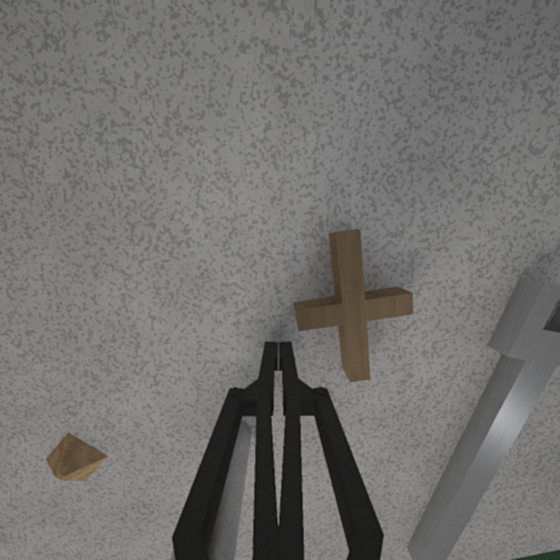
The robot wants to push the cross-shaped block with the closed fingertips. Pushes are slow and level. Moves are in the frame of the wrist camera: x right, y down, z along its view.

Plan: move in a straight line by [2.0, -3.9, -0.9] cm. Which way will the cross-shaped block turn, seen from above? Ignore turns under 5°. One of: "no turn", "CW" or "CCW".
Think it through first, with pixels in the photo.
The push goes from [278, 347] to [307, 295].
In the photo, it goes mostly up.
The center of mass is at [350, 308].
The push's line passes left of the center of mass.
Pushing up, left of the center of mass, turns it clockwise.
Answer: CW
